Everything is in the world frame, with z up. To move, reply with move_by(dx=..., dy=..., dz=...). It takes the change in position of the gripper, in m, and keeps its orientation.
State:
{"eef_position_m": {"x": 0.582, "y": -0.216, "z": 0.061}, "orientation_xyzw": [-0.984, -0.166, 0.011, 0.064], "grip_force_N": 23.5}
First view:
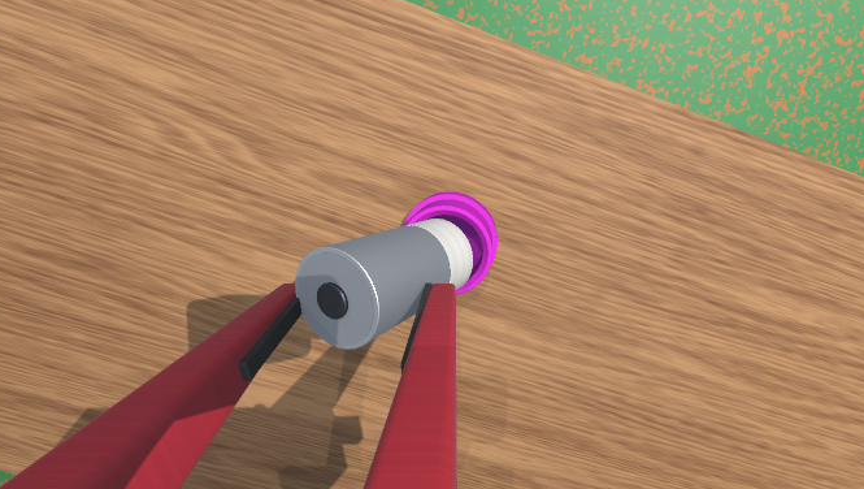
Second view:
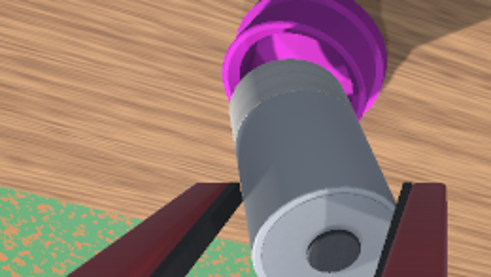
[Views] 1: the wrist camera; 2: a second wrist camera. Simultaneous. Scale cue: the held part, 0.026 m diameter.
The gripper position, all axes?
{"x": 0.582, "y": -0.216, "z": 0.061}
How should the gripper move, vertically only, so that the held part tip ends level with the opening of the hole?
move_by(dx=0.000, dy=0.000, dz=-0.008)
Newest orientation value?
[-0.984, -0.166, 0.011, 0.064]
